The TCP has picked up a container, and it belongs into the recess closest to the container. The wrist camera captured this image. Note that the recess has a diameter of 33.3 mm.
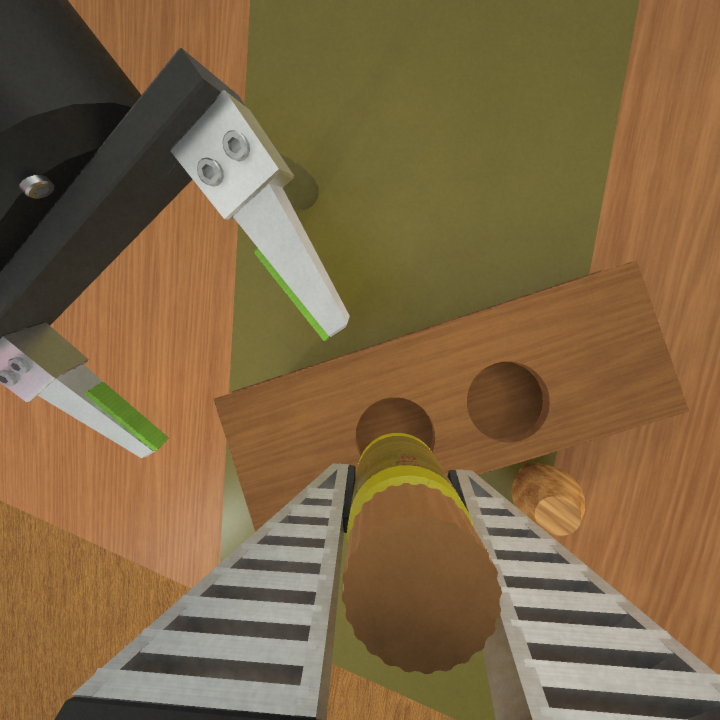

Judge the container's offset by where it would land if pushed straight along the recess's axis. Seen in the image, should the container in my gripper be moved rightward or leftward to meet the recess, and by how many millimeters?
Rightward, 1.9 mm

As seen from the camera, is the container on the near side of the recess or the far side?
far
